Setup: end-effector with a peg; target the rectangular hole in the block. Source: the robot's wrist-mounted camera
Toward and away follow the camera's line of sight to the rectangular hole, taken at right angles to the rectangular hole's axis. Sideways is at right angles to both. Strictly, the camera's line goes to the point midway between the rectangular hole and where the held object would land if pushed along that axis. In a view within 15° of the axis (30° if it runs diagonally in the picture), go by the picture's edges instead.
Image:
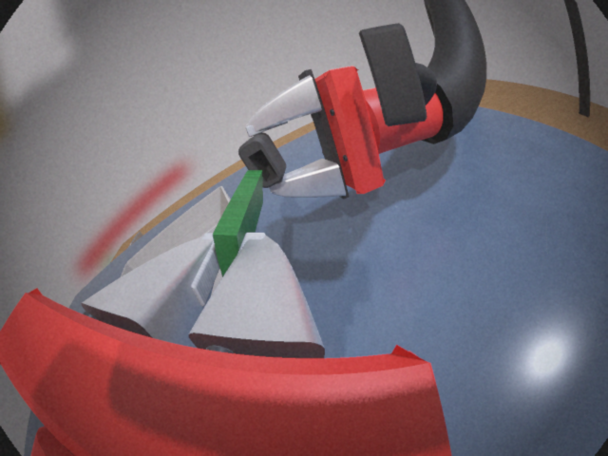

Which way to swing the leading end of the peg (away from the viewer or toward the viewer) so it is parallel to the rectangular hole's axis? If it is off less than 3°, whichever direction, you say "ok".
ok
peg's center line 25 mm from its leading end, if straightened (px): (245, 206)
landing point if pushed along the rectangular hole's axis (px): (261, 174)
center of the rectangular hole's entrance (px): (263, 166)
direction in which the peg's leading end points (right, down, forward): [-0.04, -0.56, 0.83]
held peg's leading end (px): (255, 186)

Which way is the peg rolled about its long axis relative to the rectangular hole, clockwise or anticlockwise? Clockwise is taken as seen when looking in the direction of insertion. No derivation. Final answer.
clockwise

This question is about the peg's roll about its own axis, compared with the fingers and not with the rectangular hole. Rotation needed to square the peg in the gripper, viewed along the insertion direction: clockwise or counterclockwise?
Counterclockwise

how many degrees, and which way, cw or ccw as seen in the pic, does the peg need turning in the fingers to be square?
5° ccw

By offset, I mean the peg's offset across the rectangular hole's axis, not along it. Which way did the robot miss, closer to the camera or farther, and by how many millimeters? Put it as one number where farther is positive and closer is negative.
+5.7 mm

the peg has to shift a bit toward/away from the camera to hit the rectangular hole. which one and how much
toward, 5.7 mm

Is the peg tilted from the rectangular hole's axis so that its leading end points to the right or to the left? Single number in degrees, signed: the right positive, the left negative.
-2
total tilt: 3°
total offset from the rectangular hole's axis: 6.0 mm
